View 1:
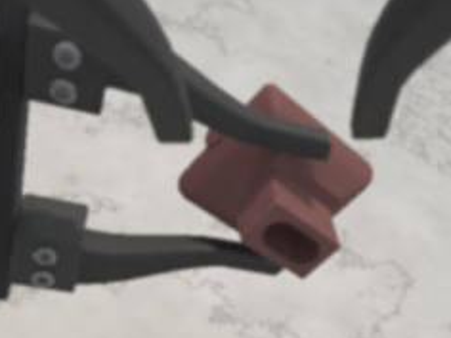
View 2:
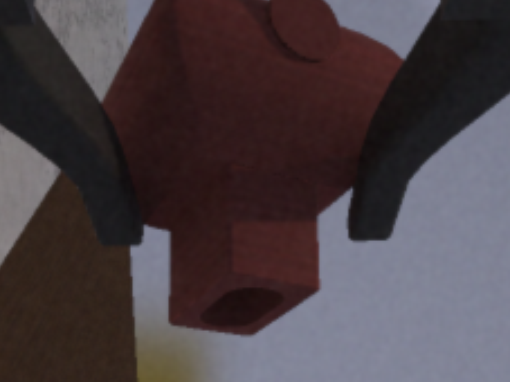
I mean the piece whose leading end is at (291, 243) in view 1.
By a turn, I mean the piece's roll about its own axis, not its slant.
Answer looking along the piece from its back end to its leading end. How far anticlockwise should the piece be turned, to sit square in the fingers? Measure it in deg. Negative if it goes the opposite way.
-26
